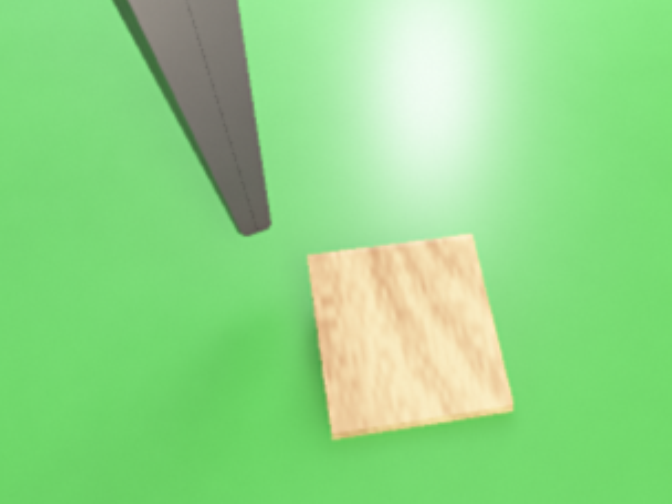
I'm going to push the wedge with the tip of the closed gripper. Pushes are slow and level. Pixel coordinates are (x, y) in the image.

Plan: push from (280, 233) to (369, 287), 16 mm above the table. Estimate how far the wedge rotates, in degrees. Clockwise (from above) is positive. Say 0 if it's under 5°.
-14
